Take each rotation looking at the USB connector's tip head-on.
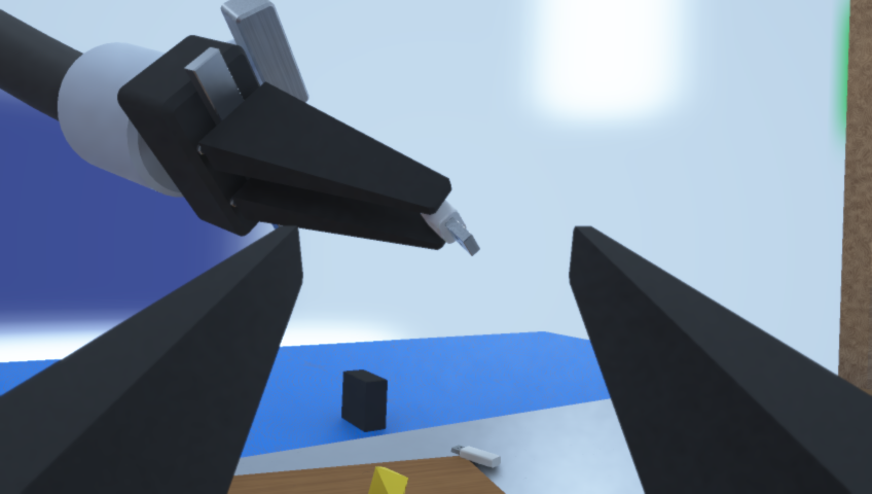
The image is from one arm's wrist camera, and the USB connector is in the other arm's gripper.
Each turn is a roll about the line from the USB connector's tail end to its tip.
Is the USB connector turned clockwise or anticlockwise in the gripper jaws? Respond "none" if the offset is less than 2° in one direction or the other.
Anticlockwise
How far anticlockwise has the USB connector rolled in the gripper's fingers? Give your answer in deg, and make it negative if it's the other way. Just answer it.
15
